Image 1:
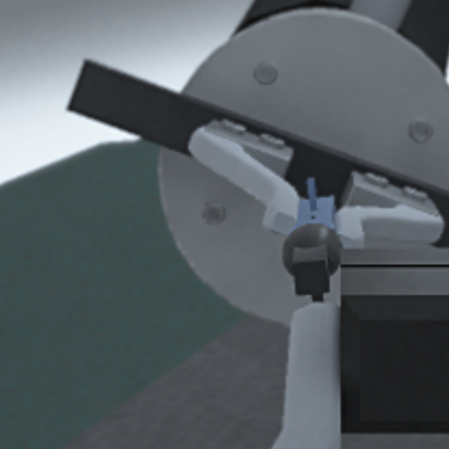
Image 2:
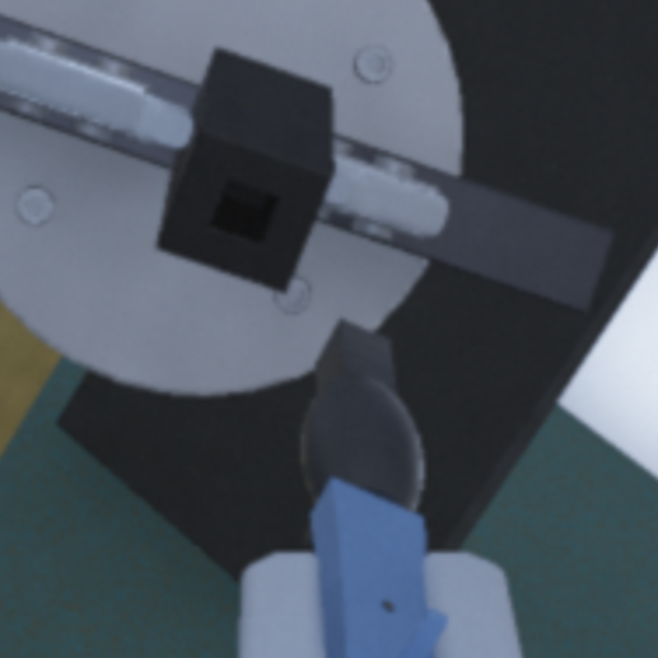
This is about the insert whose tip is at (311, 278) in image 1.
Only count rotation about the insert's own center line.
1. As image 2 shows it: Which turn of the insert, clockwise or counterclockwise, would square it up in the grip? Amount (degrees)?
counterclockwise, 26°
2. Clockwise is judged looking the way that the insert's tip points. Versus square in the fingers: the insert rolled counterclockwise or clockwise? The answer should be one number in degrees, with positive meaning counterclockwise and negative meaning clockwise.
-26
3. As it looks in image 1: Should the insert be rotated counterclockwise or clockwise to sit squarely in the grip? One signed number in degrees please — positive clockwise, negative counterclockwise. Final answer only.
26
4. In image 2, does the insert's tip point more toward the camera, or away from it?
away
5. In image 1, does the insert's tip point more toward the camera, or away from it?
toward
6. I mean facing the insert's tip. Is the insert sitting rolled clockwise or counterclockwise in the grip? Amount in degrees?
counterclockwise, 26°
